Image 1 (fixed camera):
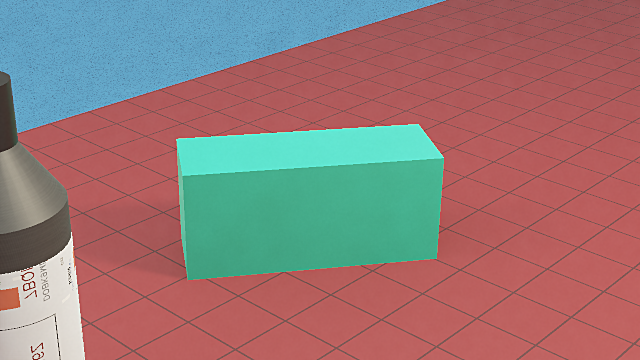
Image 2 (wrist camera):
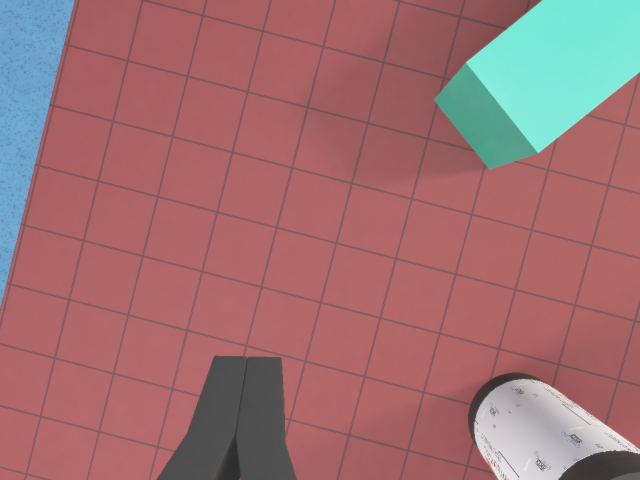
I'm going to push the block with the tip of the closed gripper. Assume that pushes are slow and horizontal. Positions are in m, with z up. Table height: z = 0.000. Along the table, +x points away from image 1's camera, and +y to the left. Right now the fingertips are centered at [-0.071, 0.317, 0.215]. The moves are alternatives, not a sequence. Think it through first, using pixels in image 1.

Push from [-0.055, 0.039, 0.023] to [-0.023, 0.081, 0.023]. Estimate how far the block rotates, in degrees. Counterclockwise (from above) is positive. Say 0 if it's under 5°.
Center of mass: [307, 199]
Path: [381, 245] to [317, 221]
Looking along the push, its line passes 0.001 m right of the center of mass.
The fingertip meets that side 41° from head-on, so it slides along it, and the force ends up right of the center of mass.
That turns it counterclockwise.
Answer: 12

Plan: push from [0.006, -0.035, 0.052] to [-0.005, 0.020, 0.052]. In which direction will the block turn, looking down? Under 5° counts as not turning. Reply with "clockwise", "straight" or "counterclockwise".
Center of mass: [307, 199]
Path: [483, 167] to [406, 173]
The line of the push goes through the center of mass.
That leaves almost no lever to turn it.
Answer: straight
